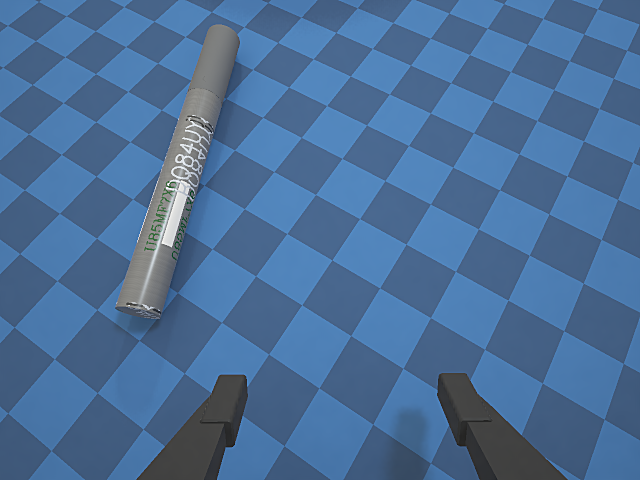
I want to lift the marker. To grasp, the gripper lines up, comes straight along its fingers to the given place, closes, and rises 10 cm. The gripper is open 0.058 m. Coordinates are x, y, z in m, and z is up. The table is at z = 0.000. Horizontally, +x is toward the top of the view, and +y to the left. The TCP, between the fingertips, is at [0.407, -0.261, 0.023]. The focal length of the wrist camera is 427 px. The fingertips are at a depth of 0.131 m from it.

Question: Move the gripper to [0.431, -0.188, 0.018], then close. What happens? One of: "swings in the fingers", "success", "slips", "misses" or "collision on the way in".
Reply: misses
